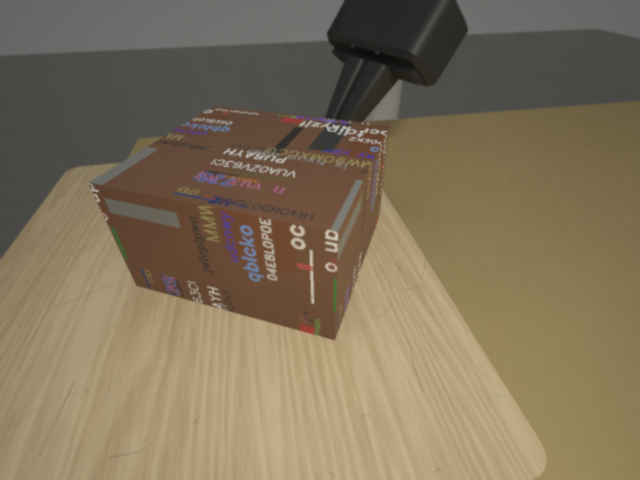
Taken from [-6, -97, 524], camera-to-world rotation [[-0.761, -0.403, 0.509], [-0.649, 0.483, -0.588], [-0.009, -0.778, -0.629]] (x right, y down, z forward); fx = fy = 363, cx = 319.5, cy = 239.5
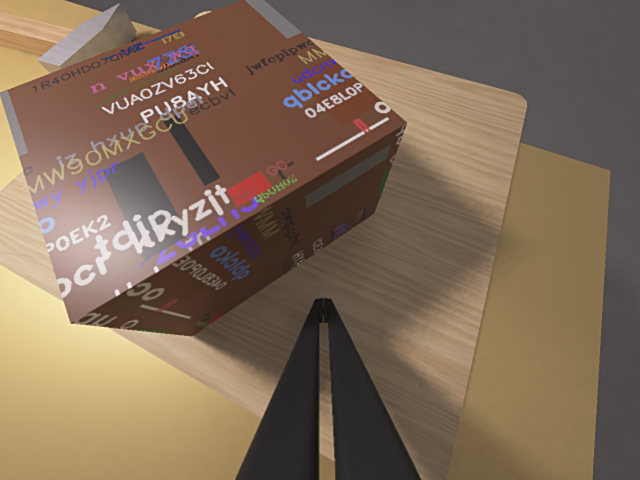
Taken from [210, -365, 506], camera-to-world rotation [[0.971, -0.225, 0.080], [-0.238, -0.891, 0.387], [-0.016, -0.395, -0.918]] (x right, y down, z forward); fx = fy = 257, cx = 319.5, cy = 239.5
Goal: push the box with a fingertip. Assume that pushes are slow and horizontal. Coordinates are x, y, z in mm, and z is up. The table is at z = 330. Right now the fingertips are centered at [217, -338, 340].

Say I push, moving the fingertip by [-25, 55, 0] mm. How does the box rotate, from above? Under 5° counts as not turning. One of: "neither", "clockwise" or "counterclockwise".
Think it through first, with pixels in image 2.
The push goes from [323, 301] to [270, 234].
In image 2, it goes mostly up.
The center of mass is at [224, 165]. Projected to the push's height, it's at [240, 194].
The push's line passes through the center of mass.
Pushing up, through the center of mass, slides it with almost no turn.
Answer: neither

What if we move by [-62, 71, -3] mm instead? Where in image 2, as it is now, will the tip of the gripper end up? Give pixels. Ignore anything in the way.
[218, 228]
